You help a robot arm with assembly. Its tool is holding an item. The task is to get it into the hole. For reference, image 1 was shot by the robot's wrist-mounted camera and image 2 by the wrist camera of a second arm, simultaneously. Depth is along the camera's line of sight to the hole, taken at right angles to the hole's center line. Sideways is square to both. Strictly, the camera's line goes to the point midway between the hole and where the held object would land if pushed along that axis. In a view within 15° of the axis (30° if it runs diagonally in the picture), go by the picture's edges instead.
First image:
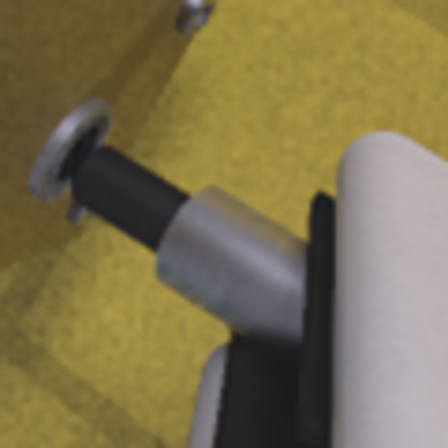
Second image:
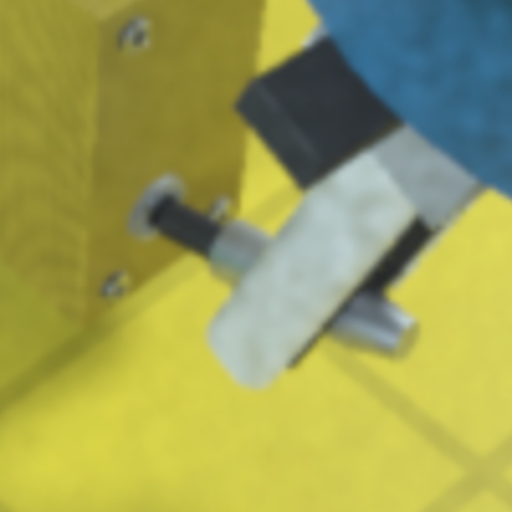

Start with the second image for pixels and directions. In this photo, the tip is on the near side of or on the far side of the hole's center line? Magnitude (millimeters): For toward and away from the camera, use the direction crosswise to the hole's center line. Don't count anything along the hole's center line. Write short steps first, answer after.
The second image: tip at [165, 216], hole at [160, 210]
The first image: tip at [85, 169], hole at [78, 154]
Let g be the gap along the axis, d the offset away from the second image's camera, and s the offset downward in the second image
s ≈ 0.2 mm
In the second image it looks 1.0 mm out along the axis: 0.9 g + 0.44 d = 1.0
In the first image it looks 0.6 mm across the axis (down is positive): -0.81 d + 0.58 s = 0.6
Solving: g = 1.4 mm, d = -0.6 mm
Final answer: Near side, 0.6 mm

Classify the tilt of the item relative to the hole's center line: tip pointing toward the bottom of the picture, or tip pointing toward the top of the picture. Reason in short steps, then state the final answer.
Tip at [165, 216]
30 mm back along its center line: [342, 308]
If it were straight, that would be at [324, 344]
The difference has a component of 39.3 px toward the top of the picture
At about 7.6 px/mm, that's 39.3 / 7.6 = 5.2 mm
Its back end leans asin(5.2 / 30) = 10° that way, so its tip points toward the bottom of the picture
Final answer: Down
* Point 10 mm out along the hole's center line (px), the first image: [172, 222]
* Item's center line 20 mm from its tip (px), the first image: [278, 290]
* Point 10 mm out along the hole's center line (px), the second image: [212, 251]
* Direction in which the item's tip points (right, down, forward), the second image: [-0.81, -0.37, 0.46]
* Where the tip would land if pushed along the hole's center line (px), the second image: [158, 210]
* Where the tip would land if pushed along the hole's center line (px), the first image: [73, 160]
